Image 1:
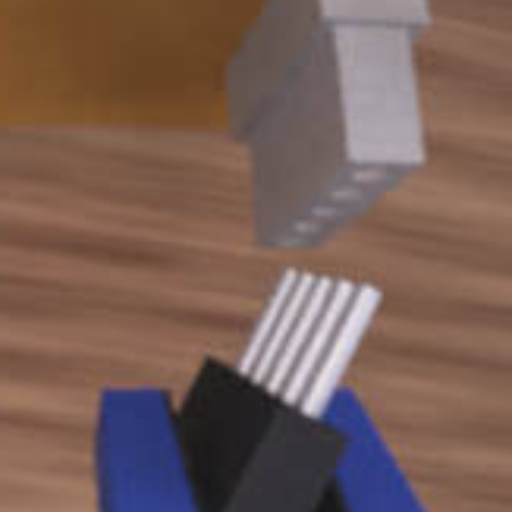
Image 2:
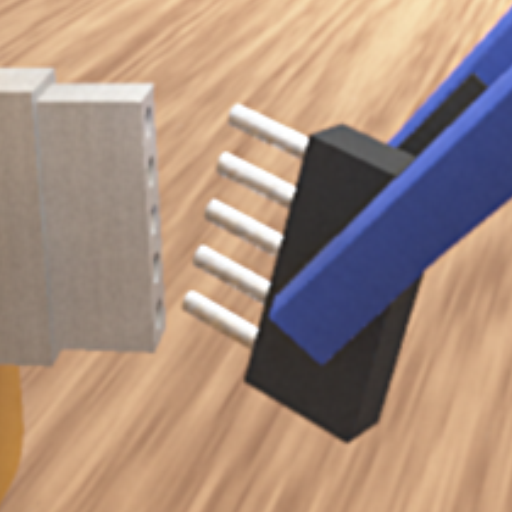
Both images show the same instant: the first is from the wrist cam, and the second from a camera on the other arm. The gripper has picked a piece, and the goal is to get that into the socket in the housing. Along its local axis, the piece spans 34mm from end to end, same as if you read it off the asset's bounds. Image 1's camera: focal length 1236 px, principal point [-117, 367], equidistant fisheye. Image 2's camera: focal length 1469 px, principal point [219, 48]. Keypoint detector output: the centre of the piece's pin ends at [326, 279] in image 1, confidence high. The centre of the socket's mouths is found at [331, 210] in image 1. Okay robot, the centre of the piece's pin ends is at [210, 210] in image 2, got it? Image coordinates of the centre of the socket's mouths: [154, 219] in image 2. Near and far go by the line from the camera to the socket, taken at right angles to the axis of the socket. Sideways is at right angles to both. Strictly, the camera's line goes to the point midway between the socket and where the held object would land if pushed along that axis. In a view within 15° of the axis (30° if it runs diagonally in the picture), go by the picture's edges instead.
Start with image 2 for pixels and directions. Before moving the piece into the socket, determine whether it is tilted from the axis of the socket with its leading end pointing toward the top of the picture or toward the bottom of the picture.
up
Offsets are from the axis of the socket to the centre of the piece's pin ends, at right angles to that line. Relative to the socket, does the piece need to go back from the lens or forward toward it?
Back from the lens, 2.9 mm.
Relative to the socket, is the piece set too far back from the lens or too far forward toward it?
Too far forward toward the lens, 2.9 mm.
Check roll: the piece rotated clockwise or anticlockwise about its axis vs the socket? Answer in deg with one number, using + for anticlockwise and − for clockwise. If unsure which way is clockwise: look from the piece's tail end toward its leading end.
-2
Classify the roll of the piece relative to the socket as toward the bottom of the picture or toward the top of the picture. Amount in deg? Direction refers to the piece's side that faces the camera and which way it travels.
2 degrees up
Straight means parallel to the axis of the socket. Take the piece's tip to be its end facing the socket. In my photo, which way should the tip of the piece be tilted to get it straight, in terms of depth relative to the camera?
Toward the camera
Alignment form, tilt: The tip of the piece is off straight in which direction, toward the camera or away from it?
The tip is off straight by 21° away from the camera.
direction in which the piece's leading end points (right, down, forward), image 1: [0.44, -0.89, -0.14]
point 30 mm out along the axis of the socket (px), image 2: [346, 224]
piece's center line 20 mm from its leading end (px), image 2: [317, 267]
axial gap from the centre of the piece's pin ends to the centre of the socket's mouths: 9.4 mm
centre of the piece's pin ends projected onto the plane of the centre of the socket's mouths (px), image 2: [150, 209]
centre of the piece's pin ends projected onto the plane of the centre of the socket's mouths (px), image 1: [321, 205]
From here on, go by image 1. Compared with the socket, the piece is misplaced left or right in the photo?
Left
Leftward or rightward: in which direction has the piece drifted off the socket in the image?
Leftward
